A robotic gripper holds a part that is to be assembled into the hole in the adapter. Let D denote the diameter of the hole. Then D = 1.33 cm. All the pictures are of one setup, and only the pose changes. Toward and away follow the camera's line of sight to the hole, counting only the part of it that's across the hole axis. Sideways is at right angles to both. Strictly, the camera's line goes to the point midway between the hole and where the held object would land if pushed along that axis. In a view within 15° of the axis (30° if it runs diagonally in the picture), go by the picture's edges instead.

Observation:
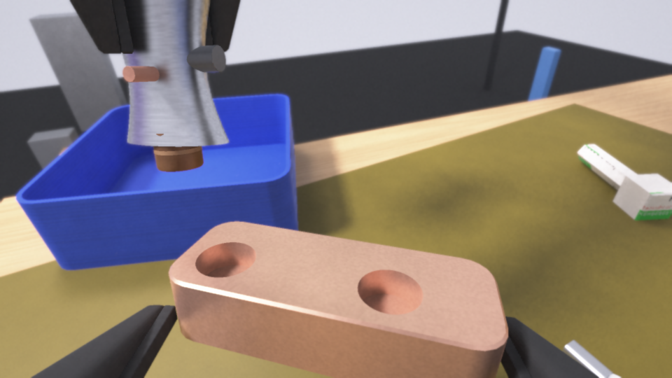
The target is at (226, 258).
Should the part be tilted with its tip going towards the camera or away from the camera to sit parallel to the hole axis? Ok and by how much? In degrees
away, 7°
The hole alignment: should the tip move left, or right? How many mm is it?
right, 7.2 mm
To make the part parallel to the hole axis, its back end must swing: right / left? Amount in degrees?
0°
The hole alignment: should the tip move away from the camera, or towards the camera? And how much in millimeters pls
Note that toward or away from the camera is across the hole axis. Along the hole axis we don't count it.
towards, 26.4 mm
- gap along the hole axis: 13.5 mm

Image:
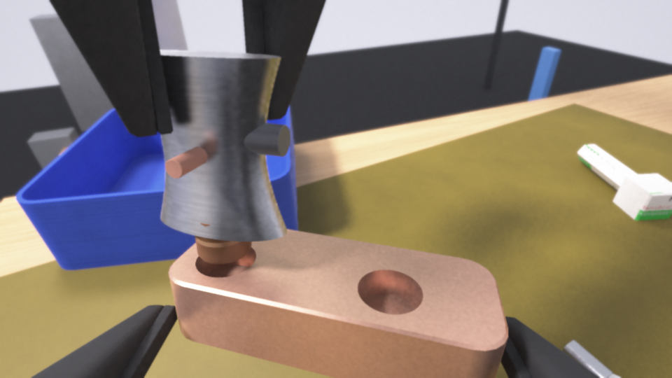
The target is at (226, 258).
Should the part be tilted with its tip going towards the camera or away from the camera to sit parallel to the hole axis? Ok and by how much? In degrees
0°
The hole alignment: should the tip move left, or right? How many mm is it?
0.0 mm
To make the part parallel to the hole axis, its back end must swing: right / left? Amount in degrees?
0°
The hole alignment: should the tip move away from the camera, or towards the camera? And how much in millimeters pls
0.0 mm
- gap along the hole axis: 2.6 mm

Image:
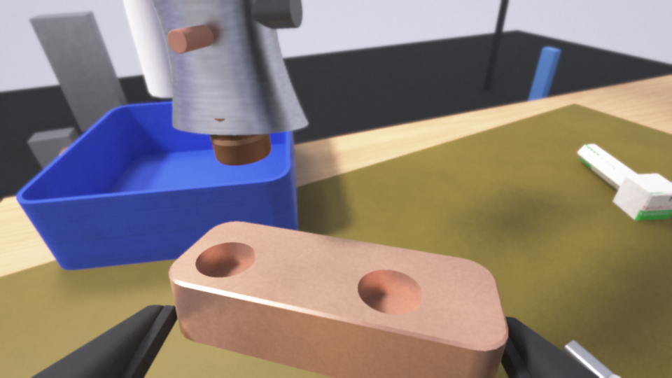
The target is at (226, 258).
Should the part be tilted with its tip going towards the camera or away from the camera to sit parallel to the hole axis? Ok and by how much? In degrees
towards, 3°
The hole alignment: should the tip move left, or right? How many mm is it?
left, 6.0 mm
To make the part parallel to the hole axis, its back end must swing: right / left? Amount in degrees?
right, 7°
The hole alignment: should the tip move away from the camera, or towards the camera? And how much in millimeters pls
towards, 2.3 mm
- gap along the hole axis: 23.8 mm
